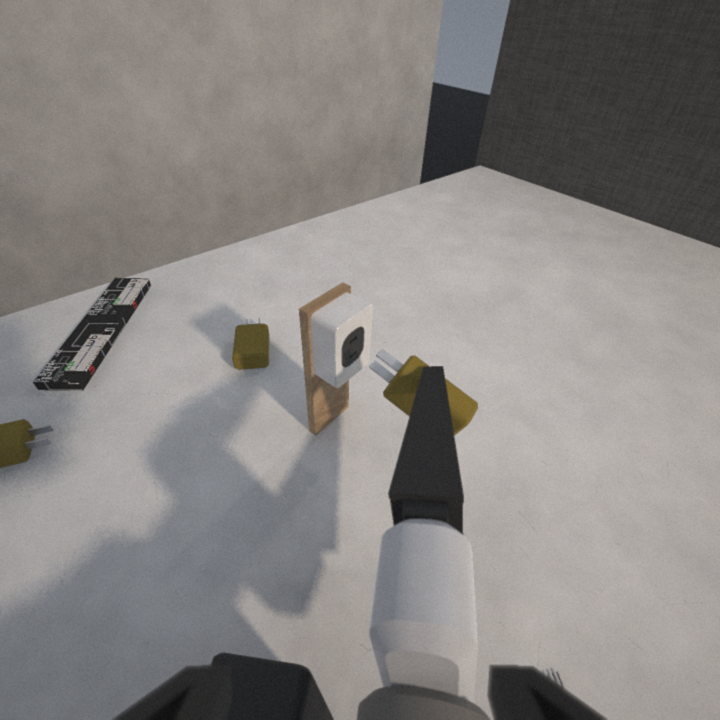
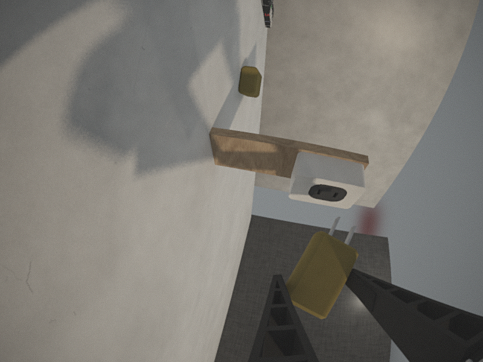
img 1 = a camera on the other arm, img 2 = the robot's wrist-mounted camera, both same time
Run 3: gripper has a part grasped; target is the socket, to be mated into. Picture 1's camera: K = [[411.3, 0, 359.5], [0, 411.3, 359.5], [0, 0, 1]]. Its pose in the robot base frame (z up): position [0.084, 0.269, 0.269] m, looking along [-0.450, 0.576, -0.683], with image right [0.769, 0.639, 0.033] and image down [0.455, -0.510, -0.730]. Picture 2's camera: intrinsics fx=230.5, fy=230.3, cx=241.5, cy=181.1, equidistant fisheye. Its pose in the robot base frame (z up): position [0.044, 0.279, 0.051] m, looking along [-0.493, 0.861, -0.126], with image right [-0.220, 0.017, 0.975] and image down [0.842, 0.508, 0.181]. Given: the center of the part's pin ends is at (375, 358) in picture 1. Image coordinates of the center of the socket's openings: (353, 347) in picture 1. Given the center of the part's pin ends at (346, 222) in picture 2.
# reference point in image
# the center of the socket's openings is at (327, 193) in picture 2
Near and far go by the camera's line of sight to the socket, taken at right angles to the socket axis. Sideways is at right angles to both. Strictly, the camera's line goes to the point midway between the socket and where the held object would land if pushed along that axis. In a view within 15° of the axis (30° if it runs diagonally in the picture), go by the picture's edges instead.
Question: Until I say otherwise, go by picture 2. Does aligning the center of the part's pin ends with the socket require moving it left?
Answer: yes

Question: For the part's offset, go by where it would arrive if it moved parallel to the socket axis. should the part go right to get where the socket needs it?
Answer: no

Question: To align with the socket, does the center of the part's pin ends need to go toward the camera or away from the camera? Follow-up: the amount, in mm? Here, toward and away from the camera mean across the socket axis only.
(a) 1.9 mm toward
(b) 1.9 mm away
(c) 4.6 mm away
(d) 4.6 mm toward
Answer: c

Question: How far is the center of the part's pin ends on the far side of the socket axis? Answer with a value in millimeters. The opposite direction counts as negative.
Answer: -4.6

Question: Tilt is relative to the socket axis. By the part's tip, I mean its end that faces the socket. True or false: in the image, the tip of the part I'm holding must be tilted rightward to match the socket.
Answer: False

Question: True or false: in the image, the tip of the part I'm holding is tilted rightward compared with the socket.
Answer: True

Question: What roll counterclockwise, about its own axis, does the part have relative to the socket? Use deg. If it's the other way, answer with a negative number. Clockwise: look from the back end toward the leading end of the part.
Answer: 0

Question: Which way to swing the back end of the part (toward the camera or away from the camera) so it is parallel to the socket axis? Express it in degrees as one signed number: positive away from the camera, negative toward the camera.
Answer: 0

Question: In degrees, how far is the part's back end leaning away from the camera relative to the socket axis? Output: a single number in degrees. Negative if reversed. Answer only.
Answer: 0
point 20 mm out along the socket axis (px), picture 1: (377, 361)
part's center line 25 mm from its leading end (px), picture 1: (409, 384)
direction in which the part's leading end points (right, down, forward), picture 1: [-0.79, -0.61, 0.11]
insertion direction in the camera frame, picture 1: [-0.77, -0.46, 0.45]
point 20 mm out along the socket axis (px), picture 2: (326, 218)
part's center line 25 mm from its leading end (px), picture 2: (330, 255)
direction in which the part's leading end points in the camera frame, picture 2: [0.54, -0.79, 0.31]
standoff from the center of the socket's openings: 24.1 mm
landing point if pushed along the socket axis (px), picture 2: (346, 190)
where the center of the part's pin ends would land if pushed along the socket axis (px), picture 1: (344, 340)

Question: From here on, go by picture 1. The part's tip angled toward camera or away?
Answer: toward

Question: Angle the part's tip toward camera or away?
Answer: away
